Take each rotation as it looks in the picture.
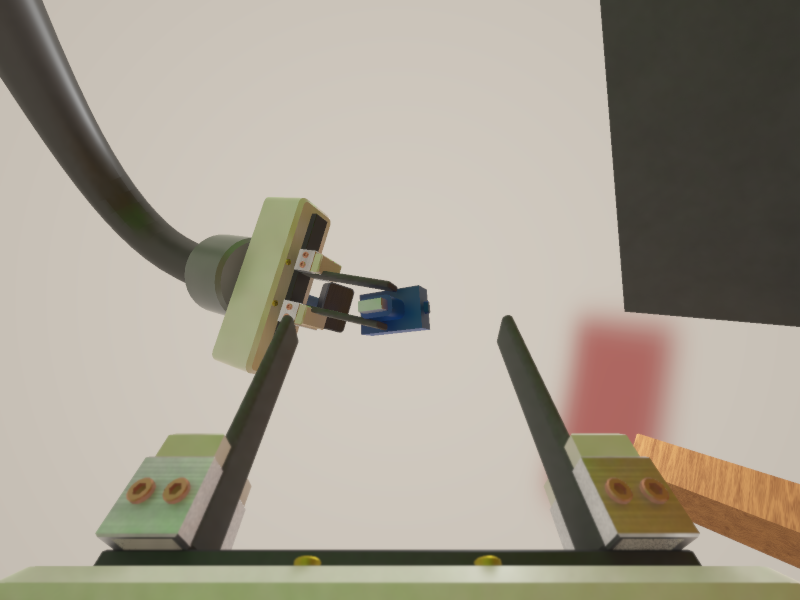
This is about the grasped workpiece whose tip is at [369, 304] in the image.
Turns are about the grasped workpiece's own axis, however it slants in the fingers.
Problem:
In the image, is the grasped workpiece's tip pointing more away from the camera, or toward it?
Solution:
Toward
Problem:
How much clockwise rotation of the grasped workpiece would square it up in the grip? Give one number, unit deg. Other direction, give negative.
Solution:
18
